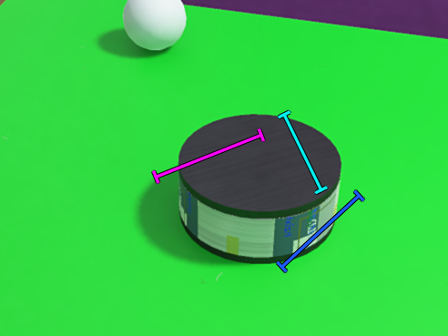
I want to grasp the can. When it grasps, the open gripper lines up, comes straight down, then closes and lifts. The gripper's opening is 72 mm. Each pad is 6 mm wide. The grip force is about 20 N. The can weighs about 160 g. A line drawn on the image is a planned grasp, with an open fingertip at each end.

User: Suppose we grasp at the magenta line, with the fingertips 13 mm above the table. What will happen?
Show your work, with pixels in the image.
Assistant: Open fingertips: (155, 177) and (261, 135)
Way in: clear.
The fingers overlap it by 22 mm from their tips.
They only catch its edge, so the first finger pushes it aside.
Answer: A finger catches its edge, and pushes it aside.
